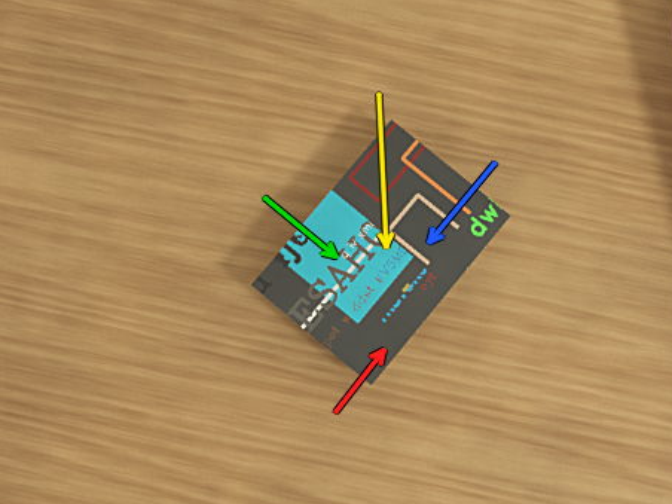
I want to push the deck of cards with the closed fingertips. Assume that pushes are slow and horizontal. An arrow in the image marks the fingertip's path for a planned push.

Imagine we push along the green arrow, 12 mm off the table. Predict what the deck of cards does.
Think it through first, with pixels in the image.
The push goes from (265, 198) to (335, 256).
In the image, it goes mostly right.
The center of mass is at (382, 253).
The push's line passes below the center of mass.
Pushing right, below the center of mass, turns it counterclockwise.
Answer: It slides, and turns counterclockwise by about 20° (seen from above).
